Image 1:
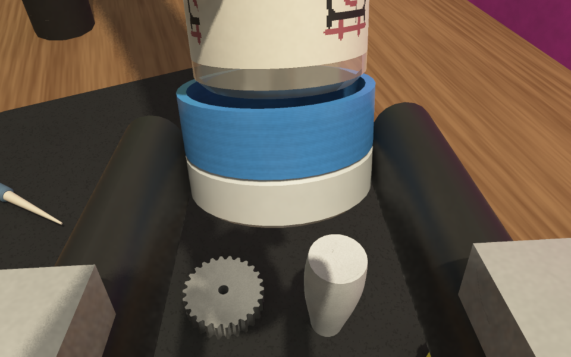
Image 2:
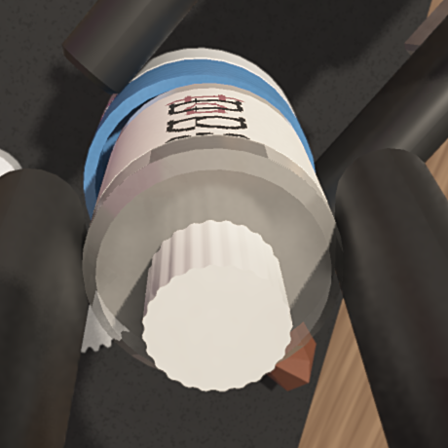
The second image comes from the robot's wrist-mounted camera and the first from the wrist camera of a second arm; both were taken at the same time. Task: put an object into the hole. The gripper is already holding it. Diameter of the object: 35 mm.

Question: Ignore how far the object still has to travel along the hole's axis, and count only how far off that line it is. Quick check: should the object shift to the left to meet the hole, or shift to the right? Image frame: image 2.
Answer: It should shift to the left.
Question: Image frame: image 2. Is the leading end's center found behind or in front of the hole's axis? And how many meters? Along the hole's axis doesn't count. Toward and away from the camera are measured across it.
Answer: In front, 0.003 m
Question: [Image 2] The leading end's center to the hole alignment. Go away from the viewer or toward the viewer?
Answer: Away
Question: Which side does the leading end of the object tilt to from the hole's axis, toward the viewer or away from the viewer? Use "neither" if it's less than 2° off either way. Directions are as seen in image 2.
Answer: neither
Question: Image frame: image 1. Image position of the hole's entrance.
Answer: (275, 83)
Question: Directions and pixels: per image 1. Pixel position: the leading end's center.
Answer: (280, 79)
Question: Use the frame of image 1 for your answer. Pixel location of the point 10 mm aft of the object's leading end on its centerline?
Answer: (278, 28)
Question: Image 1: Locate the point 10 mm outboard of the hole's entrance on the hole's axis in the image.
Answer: (273, 35)
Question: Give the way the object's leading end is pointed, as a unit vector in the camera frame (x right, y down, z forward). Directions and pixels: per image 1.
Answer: [0.04, 0.90, 0.42]
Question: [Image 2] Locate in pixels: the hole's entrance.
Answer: (200, 191)
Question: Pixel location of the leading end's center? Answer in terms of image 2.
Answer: (208, 178)
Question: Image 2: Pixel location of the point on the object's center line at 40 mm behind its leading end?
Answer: (215, 290)
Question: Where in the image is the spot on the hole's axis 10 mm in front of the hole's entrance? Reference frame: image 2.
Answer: (201, 213)
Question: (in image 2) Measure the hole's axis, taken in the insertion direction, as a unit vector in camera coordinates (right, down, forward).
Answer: [-0.05, -0.45, 0.89]
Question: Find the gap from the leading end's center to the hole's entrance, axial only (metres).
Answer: 0.002 m
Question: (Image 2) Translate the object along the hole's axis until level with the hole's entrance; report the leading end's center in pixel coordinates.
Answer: (208, 175)
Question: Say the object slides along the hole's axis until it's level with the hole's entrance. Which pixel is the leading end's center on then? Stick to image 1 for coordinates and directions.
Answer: (280, 86)
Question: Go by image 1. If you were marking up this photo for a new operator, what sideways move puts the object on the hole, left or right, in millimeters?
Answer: Left, 1 mm
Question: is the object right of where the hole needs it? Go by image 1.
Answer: yes
